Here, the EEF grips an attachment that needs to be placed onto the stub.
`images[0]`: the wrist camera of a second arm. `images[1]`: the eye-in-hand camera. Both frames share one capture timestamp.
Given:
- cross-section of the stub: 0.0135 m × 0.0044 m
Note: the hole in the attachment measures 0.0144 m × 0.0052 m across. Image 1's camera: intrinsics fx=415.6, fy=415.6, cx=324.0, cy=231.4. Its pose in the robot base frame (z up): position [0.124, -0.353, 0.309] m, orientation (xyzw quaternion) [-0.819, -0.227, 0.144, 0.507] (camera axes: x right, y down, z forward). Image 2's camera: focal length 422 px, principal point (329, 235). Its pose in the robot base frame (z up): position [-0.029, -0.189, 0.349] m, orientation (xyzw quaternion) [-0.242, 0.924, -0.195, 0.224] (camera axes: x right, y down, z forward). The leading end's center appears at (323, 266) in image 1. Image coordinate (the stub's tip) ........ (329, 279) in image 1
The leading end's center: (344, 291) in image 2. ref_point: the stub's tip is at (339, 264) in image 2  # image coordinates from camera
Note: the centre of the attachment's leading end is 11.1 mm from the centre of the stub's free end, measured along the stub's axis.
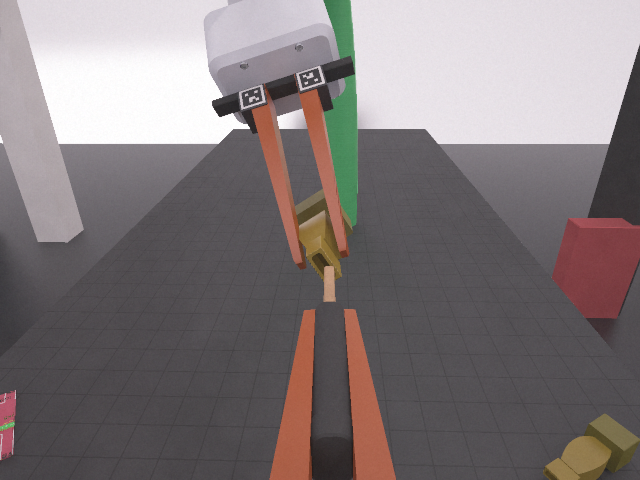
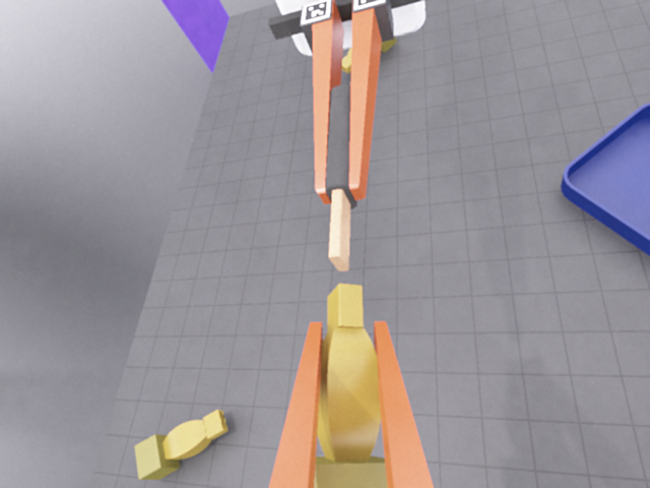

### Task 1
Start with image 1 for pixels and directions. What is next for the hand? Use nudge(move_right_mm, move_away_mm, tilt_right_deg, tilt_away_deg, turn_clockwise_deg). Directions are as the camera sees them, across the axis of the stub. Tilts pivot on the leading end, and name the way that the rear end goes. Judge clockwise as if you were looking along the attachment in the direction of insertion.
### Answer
nudge(2.3, -0.1, 1, -5, -32)
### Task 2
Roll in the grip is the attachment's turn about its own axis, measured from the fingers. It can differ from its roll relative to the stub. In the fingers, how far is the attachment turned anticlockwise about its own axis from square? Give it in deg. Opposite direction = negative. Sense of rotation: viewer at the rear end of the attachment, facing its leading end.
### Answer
-16
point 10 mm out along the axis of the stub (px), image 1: (329, 267)
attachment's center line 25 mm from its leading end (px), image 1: (323, 245)
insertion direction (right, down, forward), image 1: [0.00, 0.43, -0.90]
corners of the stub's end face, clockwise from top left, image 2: (328, 257), (339, 256), (349, 270), (338, 271)
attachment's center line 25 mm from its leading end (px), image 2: (344, 361)
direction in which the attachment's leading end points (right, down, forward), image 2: [0.00, -0.92, 0.40]
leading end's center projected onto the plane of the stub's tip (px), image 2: (344, 263)
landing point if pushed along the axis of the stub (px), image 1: (323, 279)
